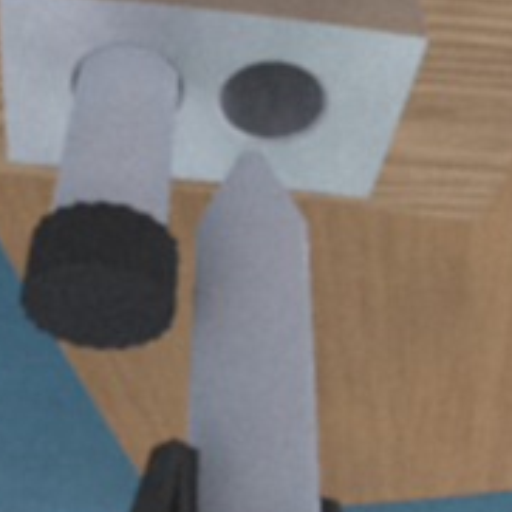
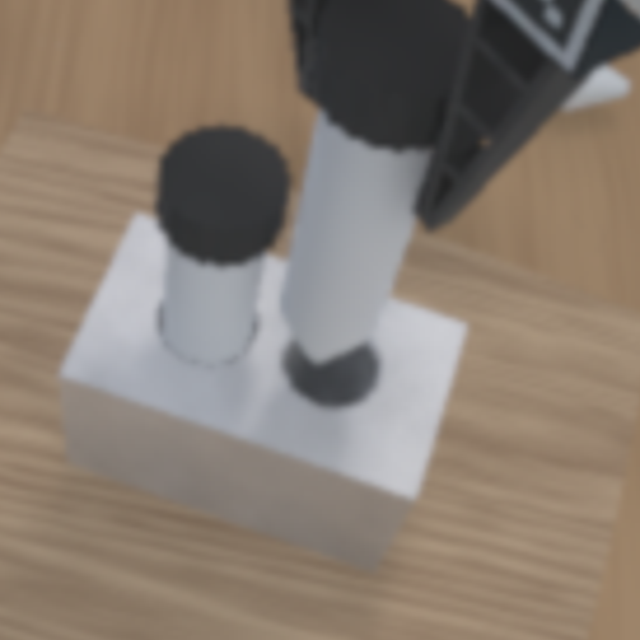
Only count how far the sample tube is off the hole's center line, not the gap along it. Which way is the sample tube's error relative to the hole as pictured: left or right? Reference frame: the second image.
Left
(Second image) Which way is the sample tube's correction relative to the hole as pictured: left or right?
Right
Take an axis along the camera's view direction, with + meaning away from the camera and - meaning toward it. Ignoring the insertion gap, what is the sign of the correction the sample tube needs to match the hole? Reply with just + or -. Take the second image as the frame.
+
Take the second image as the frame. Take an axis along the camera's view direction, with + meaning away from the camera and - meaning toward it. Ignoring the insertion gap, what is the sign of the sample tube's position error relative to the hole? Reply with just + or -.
-
